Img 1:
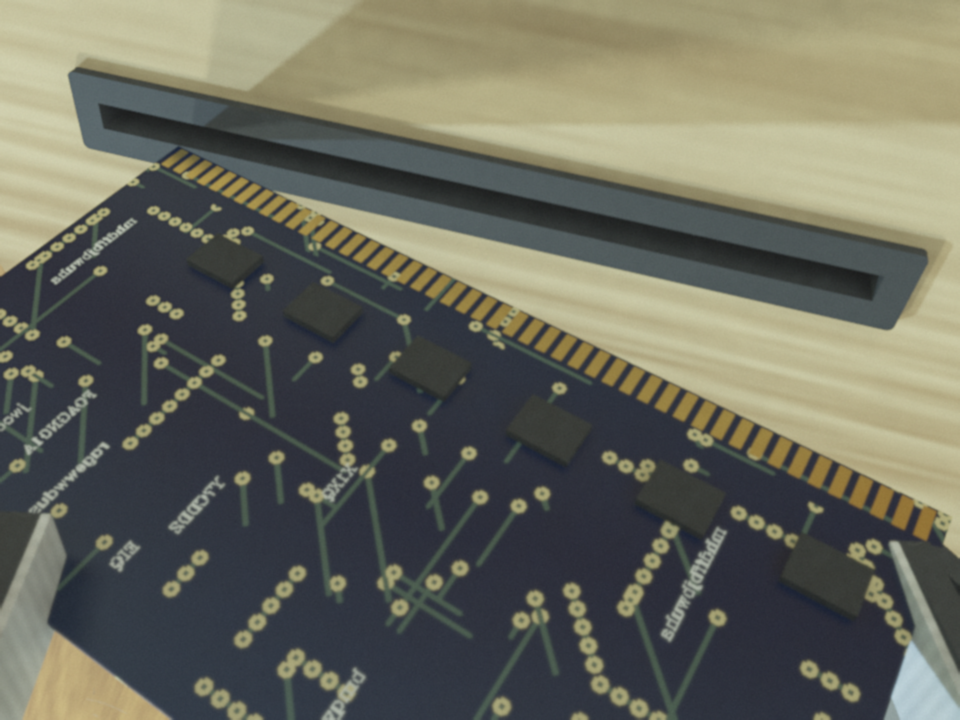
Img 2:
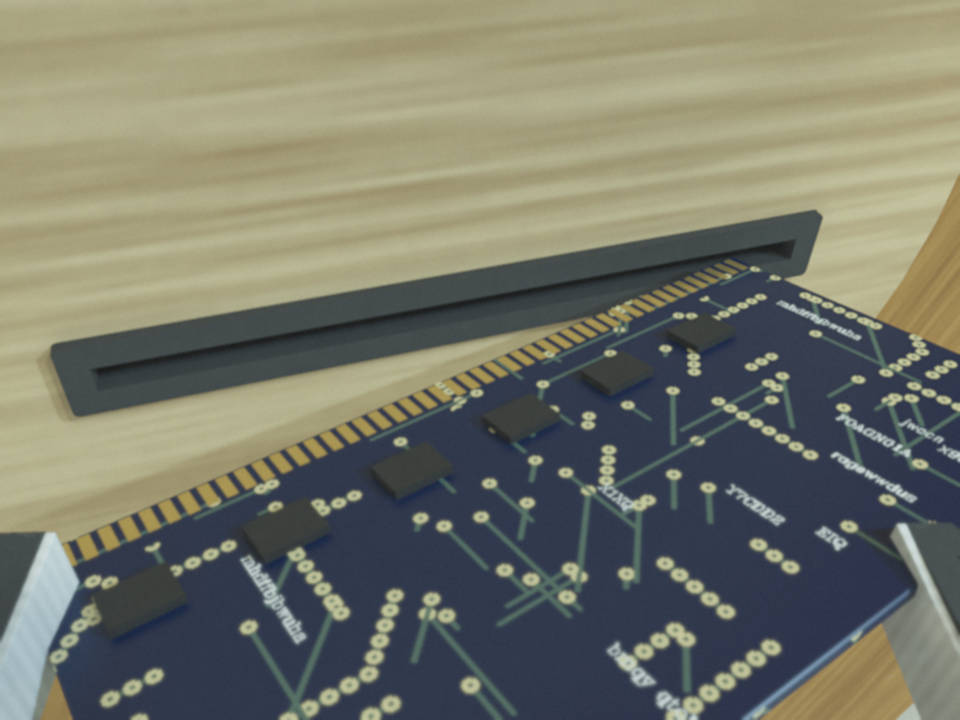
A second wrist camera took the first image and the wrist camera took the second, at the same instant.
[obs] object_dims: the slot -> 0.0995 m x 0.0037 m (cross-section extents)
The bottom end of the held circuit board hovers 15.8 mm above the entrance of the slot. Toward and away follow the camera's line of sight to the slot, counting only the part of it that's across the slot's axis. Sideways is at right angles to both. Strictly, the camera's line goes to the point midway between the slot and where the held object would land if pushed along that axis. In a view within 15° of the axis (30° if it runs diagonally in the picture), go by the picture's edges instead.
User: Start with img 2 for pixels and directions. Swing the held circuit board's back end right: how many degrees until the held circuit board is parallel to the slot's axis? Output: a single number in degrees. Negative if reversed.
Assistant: -19
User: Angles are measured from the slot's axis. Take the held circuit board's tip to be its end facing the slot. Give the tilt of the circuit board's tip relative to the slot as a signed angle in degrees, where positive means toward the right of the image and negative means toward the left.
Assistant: -19°
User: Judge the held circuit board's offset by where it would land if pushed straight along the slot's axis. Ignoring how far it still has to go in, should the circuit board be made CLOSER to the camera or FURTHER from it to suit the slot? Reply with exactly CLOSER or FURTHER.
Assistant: FURTHER
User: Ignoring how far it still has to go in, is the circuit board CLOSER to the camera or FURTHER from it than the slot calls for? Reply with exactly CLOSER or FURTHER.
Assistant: CLOSER
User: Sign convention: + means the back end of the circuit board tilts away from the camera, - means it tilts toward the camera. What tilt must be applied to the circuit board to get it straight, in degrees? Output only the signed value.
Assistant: +4
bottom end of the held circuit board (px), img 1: [504, 305]
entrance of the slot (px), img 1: [466, 197]
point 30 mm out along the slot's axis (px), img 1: [384, 349]
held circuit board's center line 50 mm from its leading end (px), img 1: [182, 689]
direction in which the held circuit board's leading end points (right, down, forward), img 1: [0.54, -0.65, 0.53]
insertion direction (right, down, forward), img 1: [0.26, -0.63, 0.73]
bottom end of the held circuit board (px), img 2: [449, 382]
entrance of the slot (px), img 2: [479, 308]
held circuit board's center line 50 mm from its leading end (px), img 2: [793, 651]
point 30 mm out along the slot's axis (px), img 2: [562, 465]
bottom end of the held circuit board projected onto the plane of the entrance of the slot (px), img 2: [414, 305]
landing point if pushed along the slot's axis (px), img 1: [534, 230]
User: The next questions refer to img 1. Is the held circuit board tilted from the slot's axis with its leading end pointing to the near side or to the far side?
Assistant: near side
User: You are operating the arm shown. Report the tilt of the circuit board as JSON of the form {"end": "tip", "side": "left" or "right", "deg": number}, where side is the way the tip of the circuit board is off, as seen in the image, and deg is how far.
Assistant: {"end": "tip", "side": "right", "deg": 14}
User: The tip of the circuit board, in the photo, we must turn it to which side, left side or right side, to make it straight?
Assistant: left
